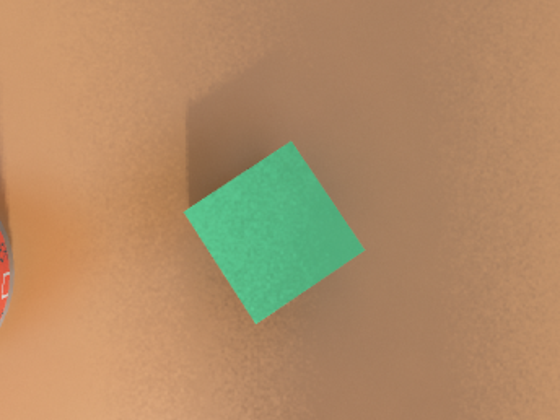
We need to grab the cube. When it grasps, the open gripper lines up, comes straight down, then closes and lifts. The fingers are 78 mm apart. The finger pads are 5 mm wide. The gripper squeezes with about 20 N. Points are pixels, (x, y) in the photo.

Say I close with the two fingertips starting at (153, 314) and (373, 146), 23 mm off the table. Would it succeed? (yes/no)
yes
